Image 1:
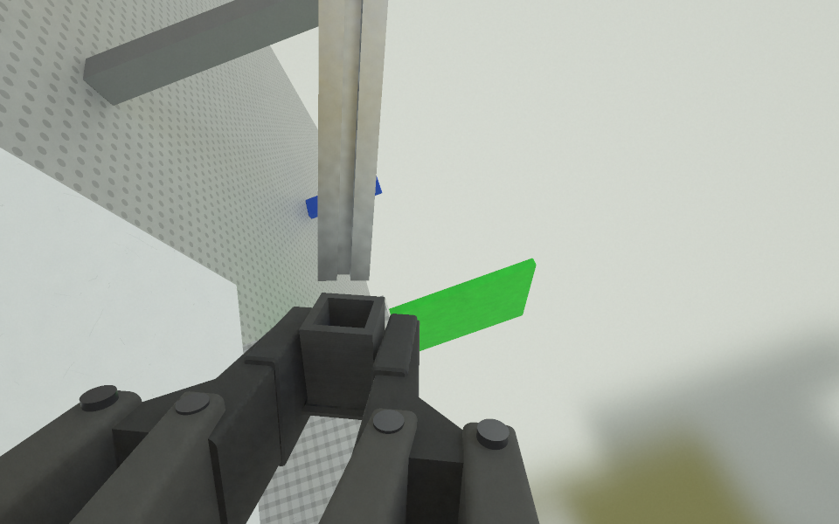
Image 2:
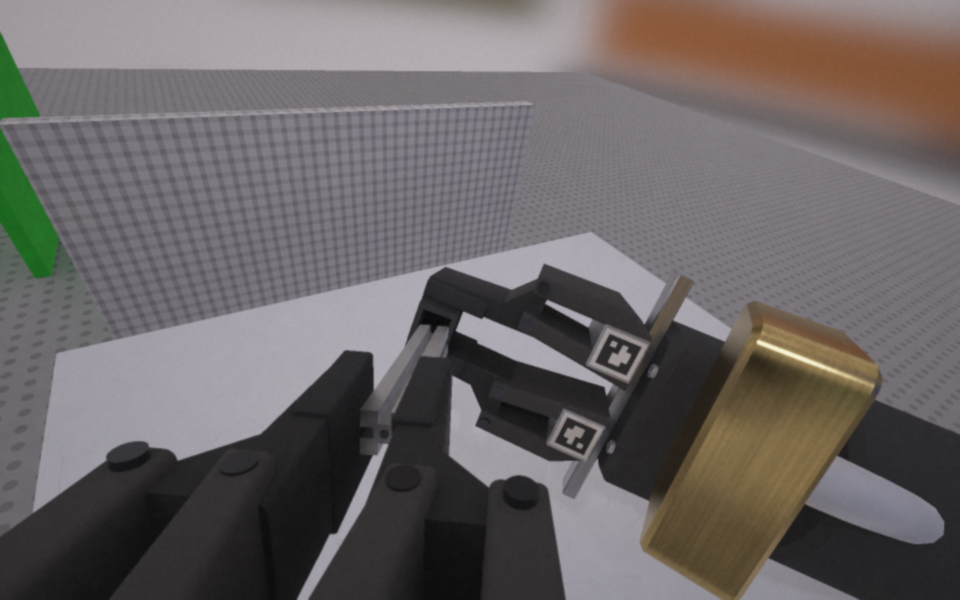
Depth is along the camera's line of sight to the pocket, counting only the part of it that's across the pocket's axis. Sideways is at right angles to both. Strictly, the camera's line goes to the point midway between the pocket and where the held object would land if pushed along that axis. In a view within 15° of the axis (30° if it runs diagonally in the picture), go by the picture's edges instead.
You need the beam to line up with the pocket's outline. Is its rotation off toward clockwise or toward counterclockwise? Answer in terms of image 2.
It's off toward counterclockwise.
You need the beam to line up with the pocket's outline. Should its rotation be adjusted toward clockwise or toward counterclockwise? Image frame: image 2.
It should be adjusted toward clockwise.
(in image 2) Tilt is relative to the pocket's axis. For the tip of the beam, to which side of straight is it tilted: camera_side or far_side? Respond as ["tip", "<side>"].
["tip", "far_side"]
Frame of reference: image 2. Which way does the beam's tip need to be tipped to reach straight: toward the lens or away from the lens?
Toward the lens, by 4.6°.
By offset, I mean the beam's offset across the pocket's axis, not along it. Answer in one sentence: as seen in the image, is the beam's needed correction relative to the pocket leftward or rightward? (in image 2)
Its needed correction is leftward.
